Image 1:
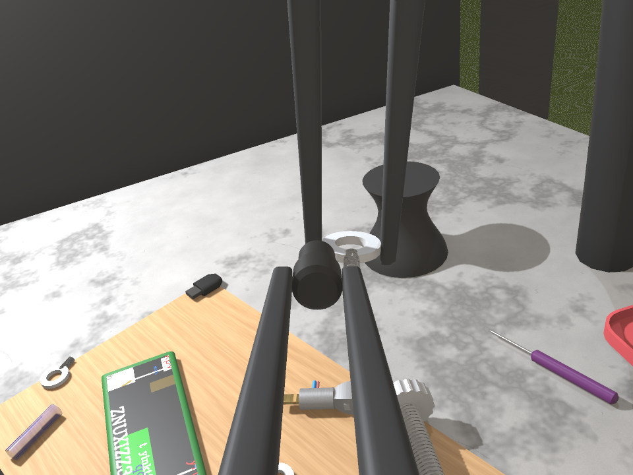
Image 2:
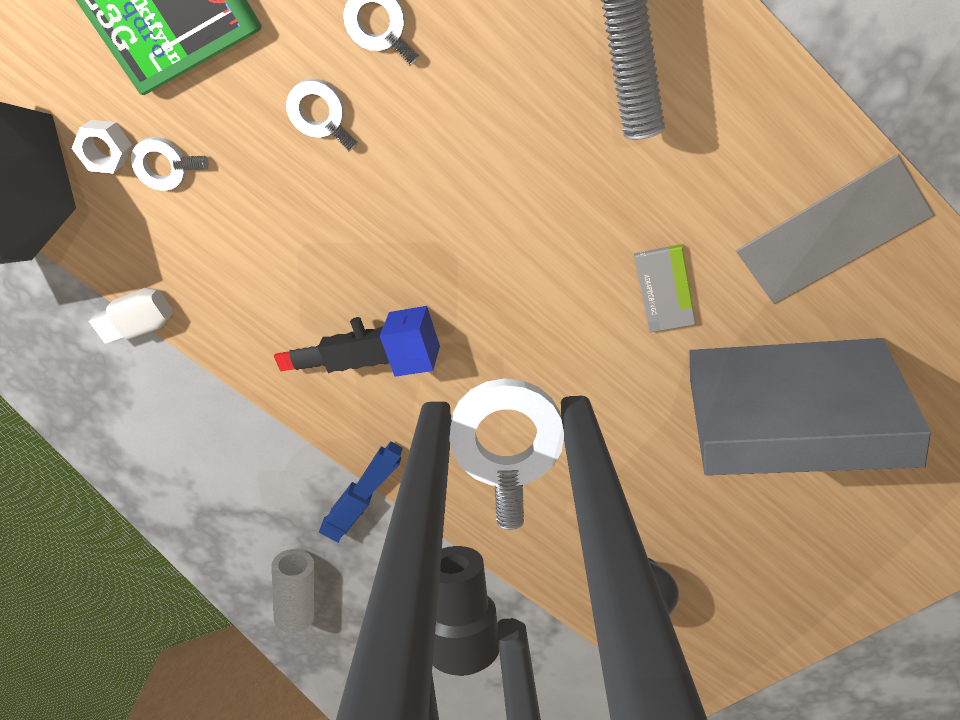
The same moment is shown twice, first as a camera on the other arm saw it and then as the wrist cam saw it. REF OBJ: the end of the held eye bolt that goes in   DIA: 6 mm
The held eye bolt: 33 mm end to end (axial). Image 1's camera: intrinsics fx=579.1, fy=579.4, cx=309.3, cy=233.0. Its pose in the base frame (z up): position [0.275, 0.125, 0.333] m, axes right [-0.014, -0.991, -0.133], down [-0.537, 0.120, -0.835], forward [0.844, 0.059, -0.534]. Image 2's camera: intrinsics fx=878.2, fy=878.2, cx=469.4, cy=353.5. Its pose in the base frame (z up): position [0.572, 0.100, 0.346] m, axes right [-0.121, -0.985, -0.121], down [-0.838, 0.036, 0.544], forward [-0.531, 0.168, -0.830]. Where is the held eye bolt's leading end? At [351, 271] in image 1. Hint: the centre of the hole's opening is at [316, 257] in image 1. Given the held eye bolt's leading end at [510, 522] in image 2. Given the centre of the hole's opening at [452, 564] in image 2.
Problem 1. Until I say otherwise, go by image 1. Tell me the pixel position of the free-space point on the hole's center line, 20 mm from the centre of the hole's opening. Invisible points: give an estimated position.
[316, 234]

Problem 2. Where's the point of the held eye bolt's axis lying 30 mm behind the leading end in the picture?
[350, 238]

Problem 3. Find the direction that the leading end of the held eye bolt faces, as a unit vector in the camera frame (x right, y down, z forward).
[-0.05, 0.39, -0.92]

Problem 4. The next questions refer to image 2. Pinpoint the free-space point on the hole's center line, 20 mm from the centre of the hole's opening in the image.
[442, 480]

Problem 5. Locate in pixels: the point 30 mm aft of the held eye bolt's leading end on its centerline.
[504, 395]

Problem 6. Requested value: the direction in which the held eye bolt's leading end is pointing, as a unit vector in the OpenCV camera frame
[0.05, 0.92, 0.39]

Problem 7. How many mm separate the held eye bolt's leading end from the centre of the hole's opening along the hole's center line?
4.0 mm

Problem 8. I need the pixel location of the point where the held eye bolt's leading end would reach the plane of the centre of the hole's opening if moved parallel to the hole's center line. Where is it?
[511, 538]

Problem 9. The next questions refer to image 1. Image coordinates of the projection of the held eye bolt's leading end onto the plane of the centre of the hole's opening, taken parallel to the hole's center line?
[352, 276]

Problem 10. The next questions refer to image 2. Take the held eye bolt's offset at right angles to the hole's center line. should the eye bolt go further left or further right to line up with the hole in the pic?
further left

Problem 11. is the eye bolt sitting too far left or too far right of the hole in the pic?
too far right

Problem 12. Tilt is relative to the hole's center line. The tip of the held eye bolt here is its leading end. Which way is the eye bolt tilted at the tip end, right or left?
Left

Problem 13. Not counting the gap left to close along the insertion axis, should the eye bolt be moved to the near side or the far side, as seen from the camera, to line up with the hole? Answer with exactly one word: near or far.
near

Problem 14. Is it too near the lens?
No

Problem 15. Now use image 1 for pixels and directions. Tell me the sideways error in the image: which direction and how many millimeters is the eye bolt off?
Right, 11.9 mm

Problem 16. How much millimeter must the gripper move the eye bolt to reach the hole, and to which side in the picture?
11.9 mm to the left

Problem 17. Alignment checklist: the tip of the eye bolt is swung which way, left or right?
left

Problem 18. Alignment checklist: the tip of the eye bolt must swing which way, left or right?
right
